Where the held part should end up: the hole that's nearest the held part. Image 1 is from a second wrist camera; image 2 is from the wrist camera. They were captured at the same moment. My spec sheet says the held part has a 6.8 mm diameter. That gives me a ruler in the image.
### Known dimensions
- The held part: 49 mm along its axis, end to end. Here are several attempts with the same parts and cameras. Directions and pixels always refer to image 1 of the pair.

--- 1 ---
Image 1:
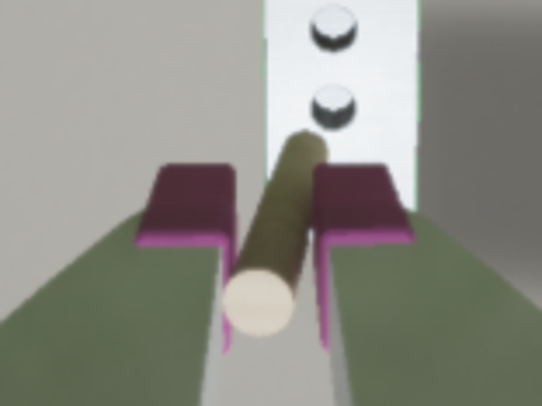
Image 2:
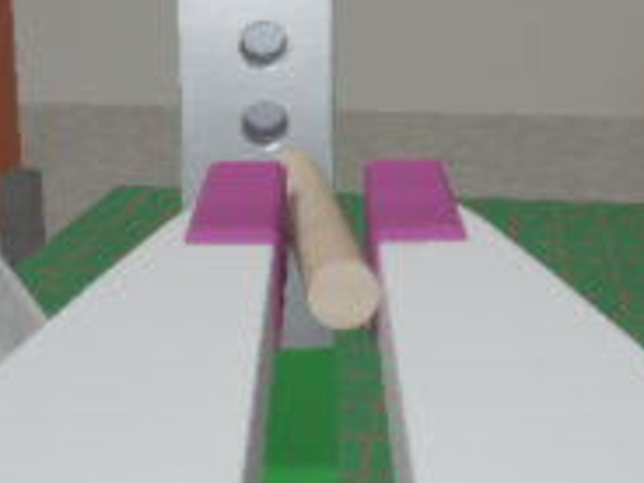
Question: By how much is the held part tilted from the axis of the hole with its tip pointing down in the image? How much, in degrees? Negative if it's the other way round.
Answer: -1.3
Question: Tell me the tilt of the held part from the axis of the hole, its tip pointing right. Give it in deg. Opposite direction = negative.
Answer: 3.9
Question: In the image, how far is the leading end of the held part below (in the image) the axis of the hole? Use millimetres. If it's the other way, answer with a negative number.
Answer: -1
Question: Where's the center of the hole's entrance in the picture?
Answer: (333, 108)
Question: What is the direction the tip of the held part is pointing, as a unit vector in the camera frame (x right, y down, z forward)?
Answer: [0.10, -0.24, 0.97]
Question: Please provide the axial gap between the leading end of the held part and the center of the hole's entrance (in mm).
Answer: 27 mm

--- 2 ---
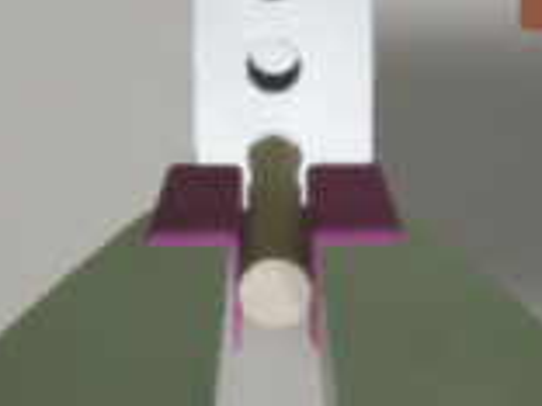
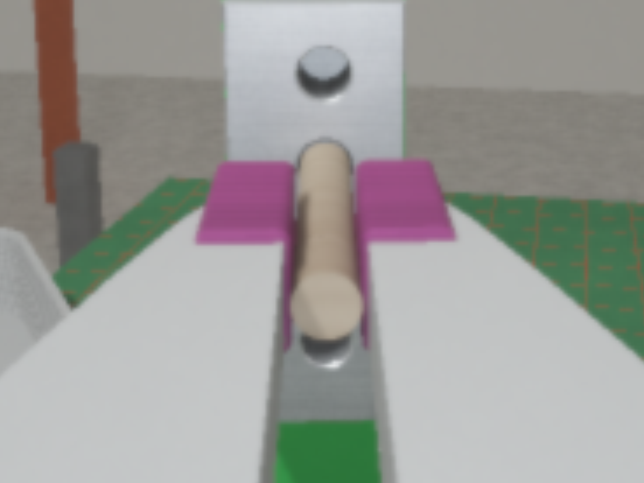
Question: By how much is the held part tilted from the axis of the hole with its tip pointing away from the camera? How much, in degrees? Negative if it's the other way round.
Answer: -0.3
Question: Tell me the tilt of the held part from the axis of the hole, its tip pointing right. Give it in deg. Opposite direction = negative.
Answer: -0.3
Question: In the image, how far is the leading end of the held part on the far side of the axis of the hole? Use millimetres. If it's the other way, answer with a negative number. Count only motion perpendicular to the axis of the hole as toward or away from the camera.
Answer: 0
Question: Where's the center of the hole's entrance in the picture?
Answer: (274, 158)
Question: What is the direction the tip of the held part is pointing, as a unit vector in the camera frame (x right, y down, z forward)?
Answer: [-0.02, -0.20, 0.98]
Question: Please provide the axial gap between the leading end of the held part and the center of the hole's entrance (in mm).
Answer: 0 mm

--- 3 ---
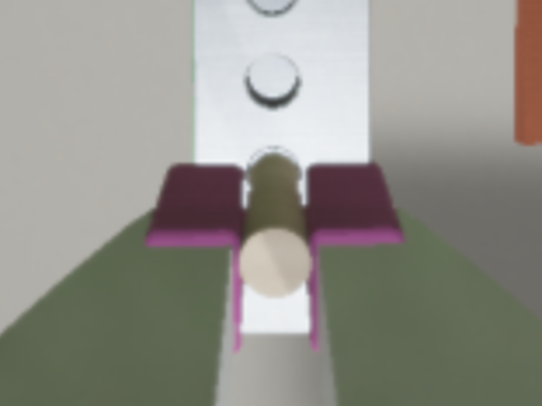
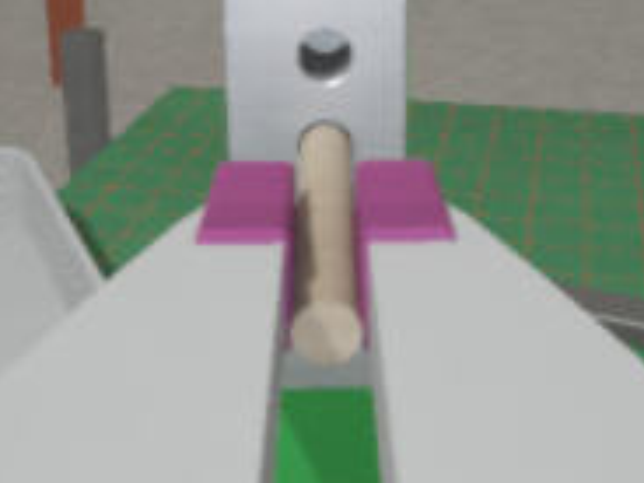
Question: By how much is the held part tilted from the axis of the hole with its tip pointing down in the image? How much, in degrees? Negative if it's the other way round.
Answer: 0.0
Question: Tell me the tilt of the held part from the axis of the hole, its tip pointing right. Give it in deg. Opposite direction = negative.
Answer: -0.1
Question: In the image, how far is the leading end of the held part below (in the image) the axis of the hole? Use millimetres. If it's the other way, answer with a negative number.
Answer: 0
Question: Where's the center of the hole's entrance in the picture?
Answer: (273, 174)
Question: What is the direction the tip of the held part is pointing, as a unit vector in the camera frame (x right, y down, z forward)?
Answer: [-0.02, -0.09, 1.00]
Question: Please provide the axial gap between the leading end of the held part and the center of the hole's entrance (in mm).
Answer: 1 mm

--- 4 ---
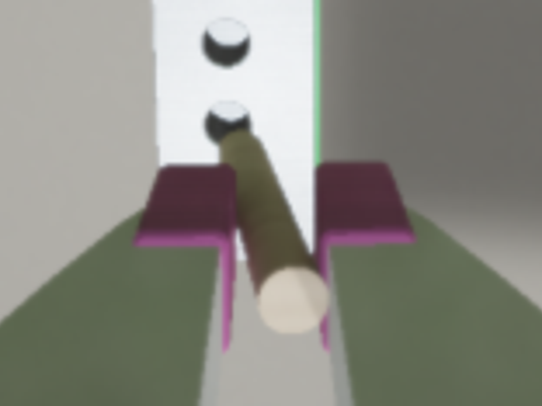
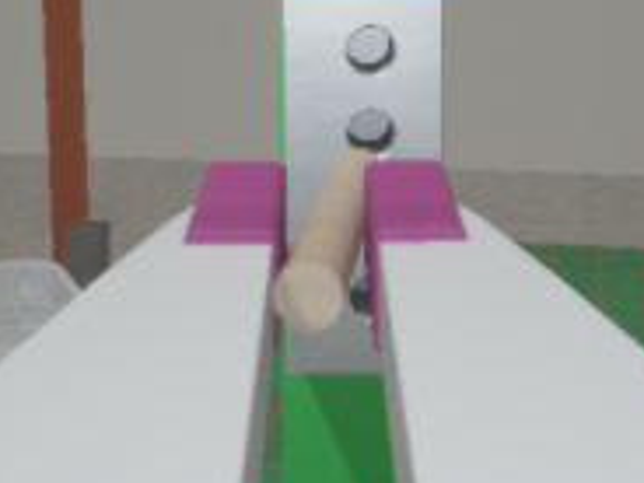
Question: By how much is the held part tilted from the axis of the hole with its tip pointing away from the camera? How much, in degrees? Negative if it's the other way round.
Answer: 2.8
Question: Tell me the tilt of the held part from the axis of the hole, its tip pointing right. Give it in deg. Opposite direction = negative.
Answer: -7.1
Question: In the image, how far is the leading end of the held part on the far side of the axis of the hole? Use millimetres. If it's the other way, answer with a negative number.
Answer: -2
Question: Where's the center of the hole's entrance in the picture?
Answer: (227, 125)
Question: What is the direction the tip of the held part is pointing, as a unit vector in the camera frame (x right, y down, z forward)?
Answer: [-0.15, -0.23, 0.96]
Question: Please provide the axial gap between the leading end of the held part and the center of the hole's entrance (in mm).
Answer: 19 mm

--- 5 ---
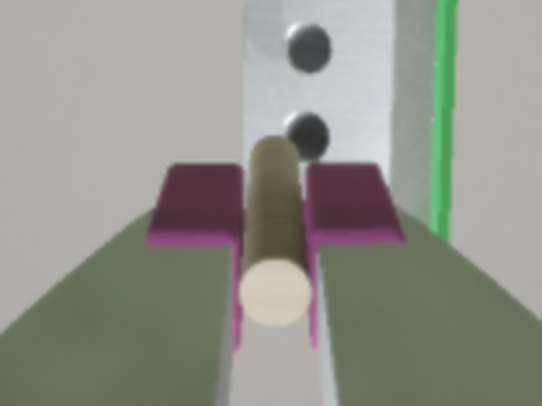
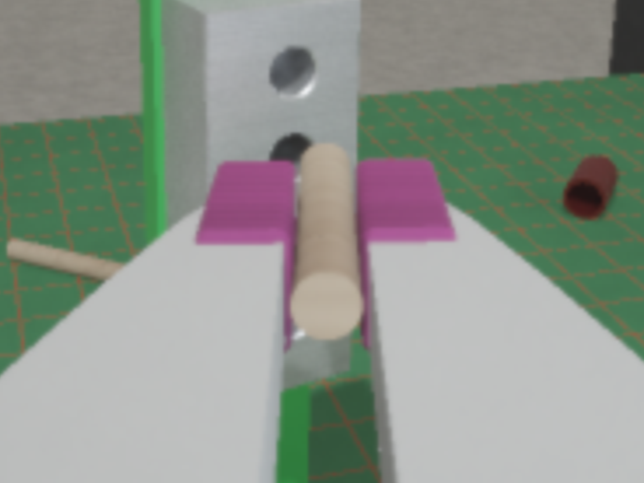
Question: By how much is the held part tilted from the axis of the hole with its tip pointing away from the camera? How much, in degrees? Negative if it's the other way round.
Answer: 26.7
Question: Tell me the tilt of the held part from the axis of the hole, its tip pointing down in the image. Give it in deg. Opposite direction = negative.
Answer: -14.5
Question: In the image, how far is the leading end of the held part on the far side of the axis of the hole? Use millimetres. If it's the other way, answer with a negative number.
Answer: 1
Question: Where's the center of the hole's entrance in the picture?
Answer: (305, 136)
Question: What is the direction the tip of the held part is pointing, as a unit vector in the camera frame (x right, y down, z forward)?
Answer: [-0.02, -0.20, 0.98]
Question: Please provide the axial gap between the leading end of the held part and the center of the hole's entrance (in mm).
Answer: 9 mm
